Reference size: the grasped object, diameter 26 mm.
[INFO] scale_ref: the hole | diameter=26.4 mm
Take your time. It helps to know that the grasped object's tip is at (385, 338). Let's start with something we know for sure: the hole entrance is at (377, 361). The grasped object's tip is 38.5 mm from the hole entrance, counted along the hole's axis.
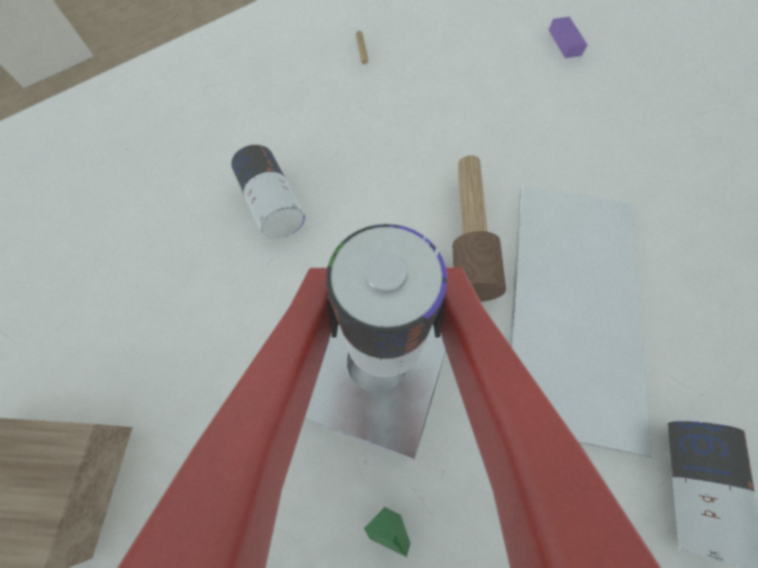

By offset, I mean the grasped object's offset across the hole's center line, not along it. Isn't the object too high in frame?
No
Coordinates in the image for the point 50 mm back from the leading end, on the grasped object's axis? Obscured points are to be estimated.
(386, 274)
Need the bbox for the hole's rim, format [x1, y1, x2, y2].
[346, 331, 407, 392]
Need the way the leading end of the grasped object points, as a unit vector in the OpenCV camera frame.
[0.00, 0.39, 0.92]
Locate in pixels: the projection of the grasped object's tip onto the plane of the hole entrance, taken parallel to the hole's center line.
(384, 363)
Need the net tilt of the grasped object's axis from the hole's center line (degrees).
0 degrees
